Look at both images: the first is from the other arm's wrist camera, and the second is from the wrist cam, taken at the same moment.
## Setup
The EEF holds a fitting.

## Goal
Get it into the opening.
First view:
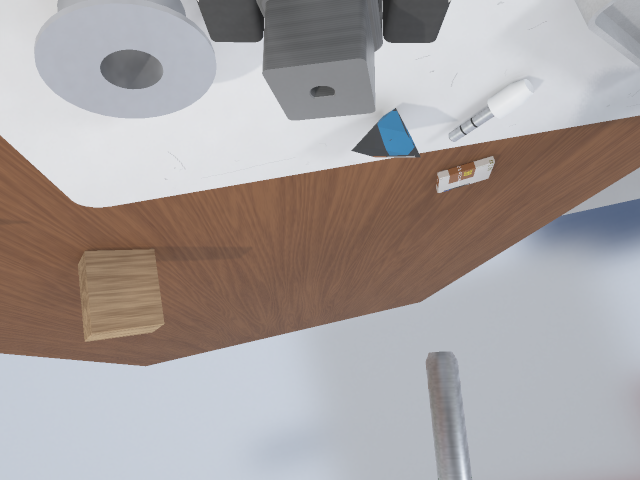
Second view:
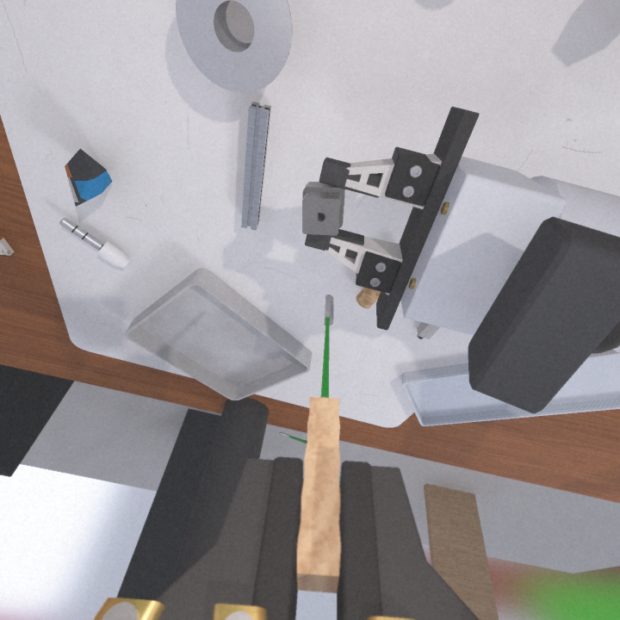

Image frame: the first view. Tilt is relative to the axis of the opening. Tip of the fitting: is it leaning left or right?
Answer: Left.
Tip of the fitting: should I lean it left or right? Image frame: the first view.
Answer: Right.
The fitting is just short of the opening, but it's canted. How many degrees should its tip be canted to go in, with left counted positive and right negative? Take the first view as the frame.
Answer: -3°
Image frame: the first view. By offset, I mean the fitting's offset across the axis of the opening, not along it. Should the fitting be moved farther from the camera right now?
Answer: Yes
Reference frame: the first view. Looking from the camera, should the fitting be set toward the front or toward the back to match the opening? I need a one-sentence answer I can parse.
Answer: It should be set toward the back.
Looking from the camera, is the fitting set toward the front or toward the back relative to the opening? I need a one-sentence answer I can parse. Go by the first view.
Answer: It is set toward the front.
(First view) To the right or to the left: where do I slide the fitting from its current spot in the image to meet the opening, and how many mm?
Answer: To the left, 15.1 mm
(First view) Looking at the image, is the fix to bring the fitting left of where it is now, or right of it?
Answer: The fix is to bring it left.
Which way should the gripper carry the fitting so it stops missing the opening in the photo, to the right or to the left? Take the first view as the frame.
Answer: It should carry it to the left.
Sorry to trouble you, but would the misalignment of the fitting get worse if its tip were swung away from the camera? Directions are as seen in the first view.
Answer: Yes
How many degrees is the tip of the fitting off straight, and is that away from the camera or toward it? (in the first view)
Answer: 3°, away from the camera
